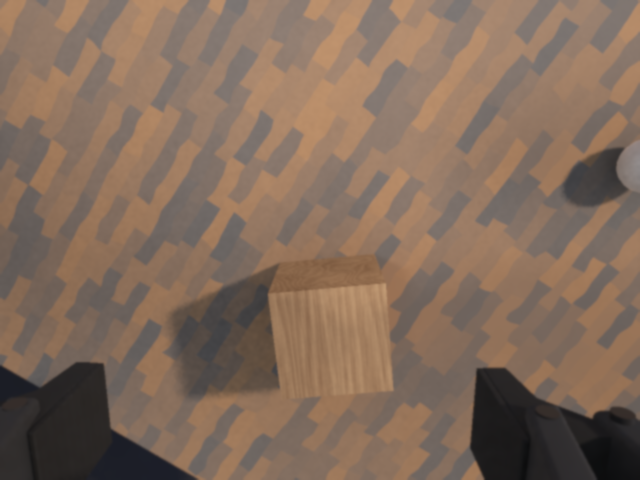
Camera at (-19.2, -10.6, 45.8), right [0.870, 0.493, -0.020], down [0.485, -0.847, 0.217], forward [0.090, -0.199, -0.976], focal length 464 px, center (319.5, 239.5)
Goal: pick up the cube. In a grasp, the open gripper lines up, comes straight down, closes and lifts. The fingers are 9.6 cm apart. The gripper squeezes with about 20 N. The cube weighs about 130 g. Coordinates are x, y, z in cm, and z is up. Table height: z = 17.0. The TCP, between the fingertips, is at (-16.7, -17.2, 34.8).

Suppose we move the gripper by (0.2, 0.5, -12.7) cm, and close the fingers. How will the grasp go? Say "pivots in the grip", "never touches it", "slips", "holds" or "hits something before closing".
slips

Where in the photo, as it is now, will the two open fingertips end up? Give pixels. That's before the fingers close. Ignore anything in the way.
(227, 263) and (408, 265)

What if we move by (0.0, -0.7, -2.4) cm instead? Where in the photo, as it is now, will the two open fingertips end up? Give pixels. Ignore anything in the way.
(134, 378) and (436, 382)

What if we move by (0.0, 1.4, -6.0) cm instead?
(195, 288) and (445, 290)

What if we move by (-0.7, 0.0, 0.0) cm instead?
(85, 391) and (450, 396)
